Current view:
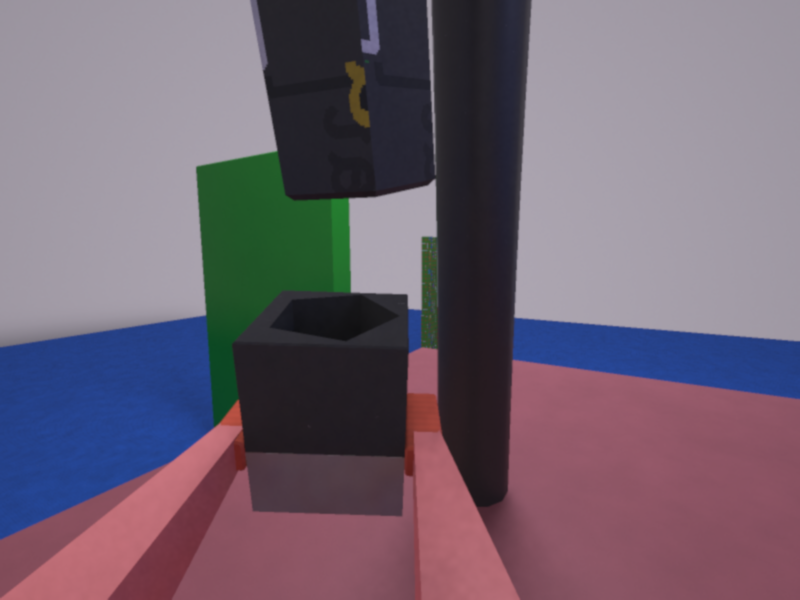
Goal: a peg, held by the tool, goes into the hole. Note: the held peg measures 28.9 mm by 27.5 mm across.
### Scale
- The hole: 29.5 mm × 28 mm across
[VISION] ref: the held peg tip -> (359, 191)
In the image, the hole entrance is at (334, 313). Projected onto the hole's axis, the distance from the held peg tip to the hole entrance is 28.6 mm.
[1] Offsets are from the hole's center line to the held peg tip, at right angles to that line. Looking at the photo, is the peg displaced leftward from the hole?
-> No
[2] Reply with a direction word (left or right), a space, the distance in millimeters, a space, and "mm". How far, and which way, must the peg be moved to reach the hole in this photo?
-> left 5.9 mm
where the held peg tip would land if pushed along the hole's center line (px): (360, 323)
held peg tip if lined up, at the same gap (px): (330, 188)
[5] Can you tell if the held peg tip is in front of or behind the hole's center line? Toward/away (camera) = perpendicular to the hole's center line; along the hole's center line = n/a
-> in front
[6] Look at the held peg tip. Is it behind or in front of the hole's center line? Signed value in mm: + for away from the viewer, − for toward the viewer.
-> -6.0
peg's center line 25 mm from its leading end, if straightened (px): (358, 47)
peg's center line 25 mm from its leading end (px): (343, 46)
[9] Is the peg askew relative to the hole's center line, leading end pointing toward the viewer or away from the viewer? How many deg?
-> away, 1 deg
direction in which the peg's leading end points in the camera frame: [0.08, 0.93, 0.36]
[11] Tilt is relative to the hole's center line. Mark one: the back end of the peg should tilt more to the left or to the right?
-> right
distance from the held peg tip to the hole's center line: 8.4 mm
